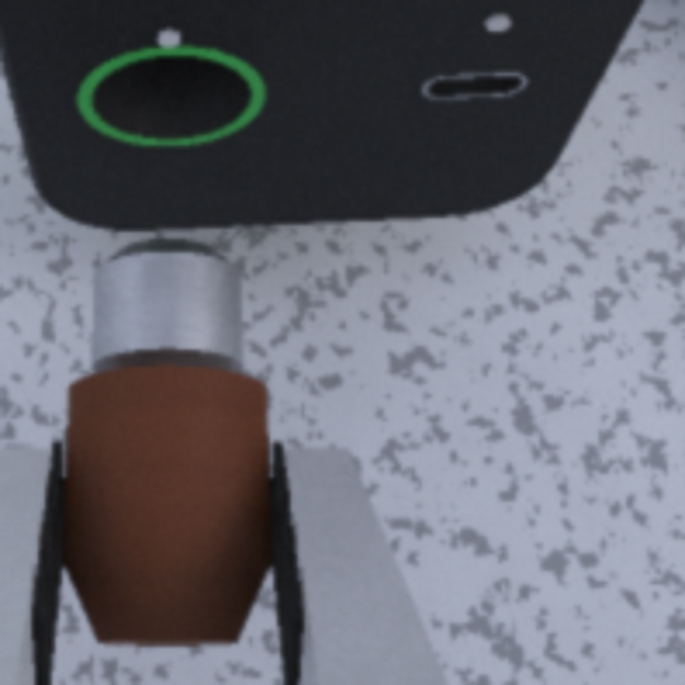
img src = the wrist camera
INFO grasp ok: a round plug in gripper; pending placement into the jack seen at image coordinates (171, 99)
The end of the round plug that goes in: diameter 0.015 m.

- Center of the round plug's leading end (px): (167, 256)
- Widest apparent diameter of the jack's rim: 160 px
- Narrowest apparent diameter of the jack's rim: 84 px
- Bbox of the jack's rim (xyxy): [91, 54, 251, 139]
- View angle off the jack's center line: 58°
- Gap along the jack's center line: 10.1 mm
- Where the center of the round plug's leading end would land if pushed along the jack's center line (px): (164, 169)
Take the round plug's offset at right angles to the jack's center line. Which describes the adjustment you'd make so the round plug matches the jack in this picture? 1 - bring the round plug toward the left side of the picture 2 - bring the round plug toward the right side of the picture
2
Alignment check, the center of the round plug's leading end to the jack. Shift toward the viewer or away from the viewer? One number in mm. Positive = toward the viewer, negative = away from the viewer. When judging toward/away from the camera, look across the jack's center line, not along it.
14.0
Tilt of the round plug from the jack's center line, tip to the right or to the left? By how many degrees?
Right, 2°
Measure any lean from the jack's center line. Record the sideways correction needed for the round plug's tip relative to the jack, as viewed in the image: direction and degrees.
Left, 2°
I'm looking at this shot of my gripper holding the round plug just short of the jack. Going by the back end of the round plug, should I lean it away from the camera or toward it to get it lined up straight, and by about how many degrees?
Toward the camera, 4°
